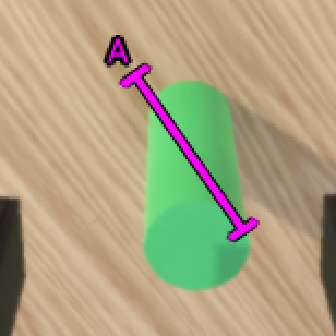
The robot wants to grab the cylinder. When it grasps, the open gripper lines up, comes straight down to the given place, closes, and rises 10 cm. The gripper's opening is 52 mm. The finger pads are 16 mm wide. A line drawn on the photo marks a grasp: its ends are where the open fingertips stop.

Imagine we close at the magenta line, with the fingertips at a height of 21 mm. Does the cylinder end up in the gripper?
Yes.
